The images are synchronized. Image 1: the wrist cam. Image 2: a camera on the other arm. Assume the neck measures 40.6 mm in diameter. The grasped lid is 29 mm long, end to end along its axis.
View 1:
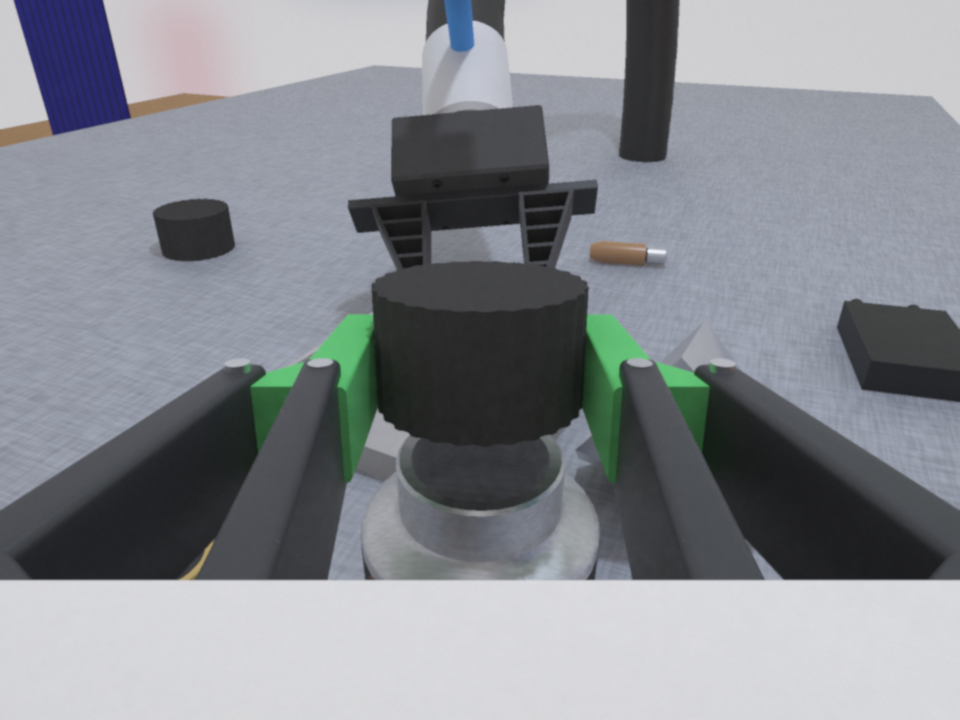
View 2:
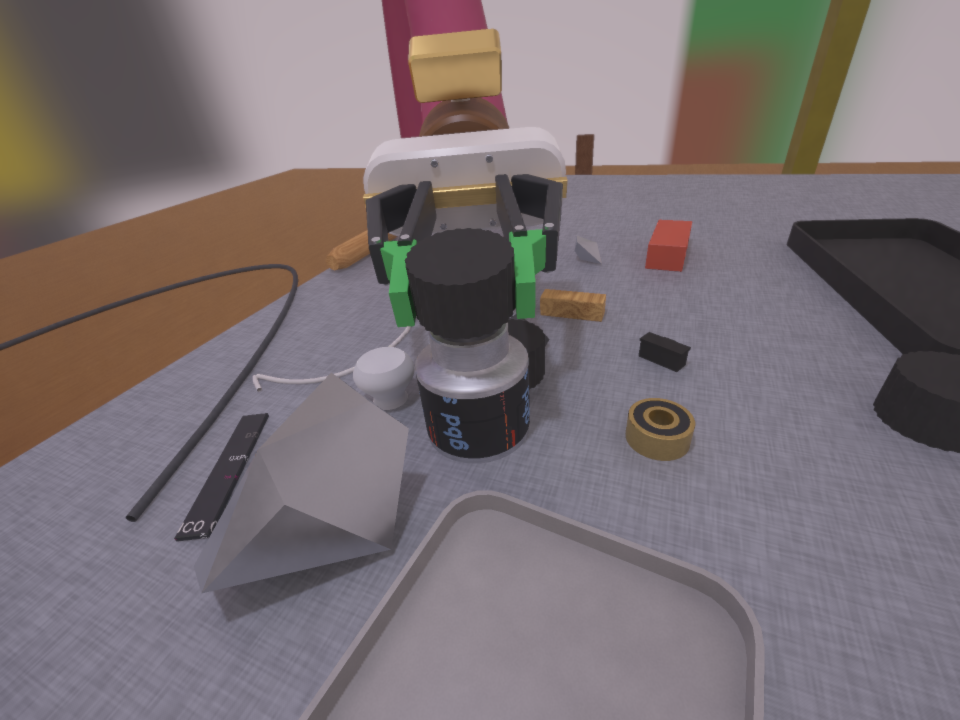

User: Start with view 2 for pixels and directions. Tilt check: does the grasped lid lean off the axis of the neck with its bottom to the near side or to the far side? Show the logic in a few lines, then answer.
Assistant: If it were straight, the grasped lid would be seen about 63° from end-on
It's seen about 54° from end-on
Its tail end leans 63 - 54 = 9° to the near side, so its bottom points to the far side
So: far side
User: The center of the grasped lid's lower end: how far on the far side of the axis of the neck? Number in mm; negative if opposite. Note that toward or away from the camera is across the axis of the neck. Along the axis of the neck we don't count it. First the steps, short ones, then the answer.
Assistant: View 2: bottom at [465, 306], neck at [467, 325]
View 1: bottom at [479, 400], neck at [480, 455]
Let g be the gap along the axis, d the offset away from view 2's camera, and s the offset to the right in view 2
s ≈ -0.1 mm
In view 2 it looks 9.0 mm out along the axis: 0.87 g + 0.49 d = 9.0
In view 1 it looks 12.9 mm out along the axis: 0.79 g - 0.61 d - 0.04 s = 12.9
Solving: g = 12.9 mm, d = -4.5 mm
So: -4.5
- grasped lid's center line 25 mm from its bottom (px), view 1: [479, 298]
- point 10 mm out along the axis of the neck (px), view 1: [480, 421]
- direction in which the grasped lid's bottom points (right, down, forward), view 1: [0.00, 0.94, 0.34]
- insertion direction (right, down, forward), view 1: [0.00, 0.87, 0.49]
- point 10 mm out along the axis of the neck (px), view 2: [465, 307]
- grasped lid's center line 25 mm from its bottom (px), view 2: [460, 261]
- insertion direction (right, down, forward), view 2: [0.08, 0.83, 0.55]
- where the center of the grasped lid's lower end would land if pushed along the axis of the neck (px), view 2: [467, 329]
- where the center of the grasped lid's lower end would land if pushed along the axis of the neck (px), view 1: [479, 444]
